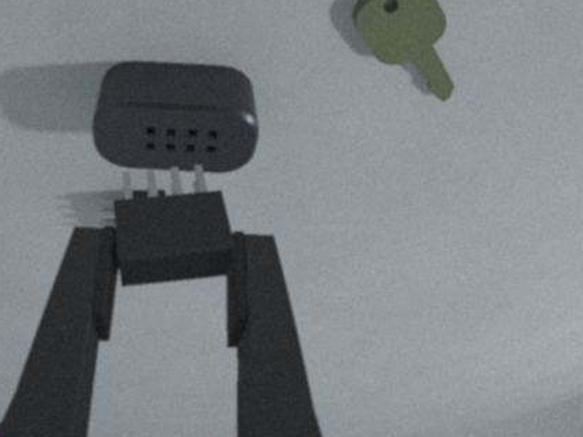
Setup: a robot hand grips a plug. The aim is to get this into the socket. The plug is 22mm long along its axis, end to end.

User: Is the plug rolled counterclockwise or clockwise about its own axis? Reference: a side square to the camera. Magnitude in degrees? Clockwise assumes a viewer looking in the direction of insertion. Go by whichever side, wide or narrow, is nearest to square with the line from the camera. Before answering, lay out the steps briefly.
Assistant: Across its leading end, its midline runs from [123, 181] to [200, 174]
Square to the camera, that would run from [123, 184] to [200, 172]
So it's rolled about 6° clockwise
=> clockwise, 6 degrees

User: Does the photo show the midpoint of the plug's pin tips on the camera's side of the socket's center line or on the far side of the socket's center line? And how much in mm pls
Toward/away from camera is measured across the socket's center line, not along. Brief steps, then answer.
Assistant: Leading end at [162, 178], socket at [181, 140]
Gap along the axis ≈ 15.8 mm
Pushed straight in, it lands at [165, 128]
Its miss has a component of 11.7 px towards the camera
Scale that way ≈ 3.01 px/mm
Offset = 11.7 / 3.01 = 3.9 mm
=> camera's side, 3.9 mm

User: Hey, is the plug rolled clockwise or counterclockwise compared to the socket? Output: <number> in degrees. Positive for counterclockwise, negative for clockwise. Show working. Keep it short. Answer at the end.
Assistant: Across its leading end, its midline runs from [123, 181] to [200, 174]
Matched to the socket, that would run from [123, 181] to [200, 175]
So it's rolled about 2° counterclockwise
=> +2

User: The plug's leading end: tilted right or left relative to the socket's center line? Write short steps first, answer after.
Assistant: Leading end at [162, 178]
20 mm back along its center line: [174, 257]
If it were straight, that would be at [156, 257]
The difference has a component of 17.9 px right
At about 5.26 px/mm, that's 17.9 / 5.26 = 3.4 mm
Its rear end leans asin(3.4 / 20) = 10° that way, so its leading end points left
=> left

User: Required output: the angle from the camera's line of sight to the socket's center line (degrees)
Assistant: 44 degrees
